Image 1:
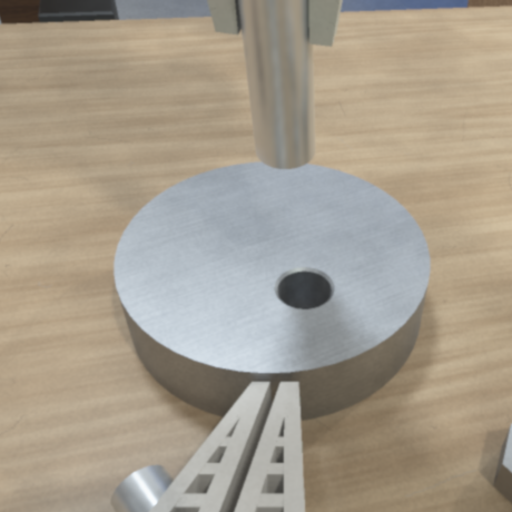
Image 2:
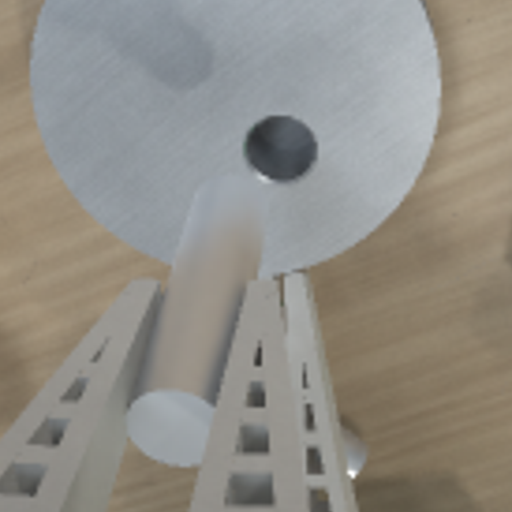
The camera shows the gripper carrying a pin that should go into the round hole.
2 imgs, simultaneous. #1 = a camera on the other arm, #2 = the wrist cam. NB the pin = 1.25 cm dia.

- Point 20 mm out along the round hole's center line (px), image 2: (270, 192)
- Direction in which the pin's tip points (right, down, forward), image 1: [-0.07, 0.59, 0.80]
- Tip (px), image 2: (231, 208)
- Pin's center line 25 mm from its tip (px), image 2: (208, 299)
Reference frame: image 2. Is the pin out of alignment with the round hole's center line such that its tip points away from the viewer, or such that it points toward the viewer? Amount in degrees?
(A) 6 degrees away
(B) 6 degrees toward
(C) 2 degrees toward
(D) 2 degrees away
B
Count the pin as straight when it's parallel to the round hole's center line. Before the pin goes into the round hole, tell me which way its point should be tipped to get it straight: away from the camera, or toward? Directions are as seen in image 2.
Away
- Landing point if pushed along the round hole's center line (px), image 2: (256, 130)
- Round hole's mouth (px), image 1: (304, 287)
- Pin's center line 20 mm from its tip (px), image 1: (279, 62)
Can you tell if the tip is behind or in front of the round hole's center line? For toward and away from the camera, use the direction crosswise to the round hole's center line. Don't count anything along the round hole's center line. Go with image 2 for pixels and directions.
In front
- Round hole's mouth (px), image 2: (280, 150)
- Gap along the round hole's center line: 36.0 mm
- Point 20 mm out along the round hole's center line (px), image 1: (304, 224)
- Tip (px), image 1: (285, 149)
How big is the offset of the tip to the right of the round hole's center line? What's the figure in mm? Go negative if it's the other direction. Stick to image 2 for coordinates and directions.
-5.6
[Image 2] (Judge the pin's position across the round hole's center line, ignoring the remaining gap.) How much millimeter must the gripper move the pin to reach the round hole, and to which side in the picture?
5.6 mm to the right
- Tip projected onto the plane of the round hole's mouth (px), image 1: (289, 273)
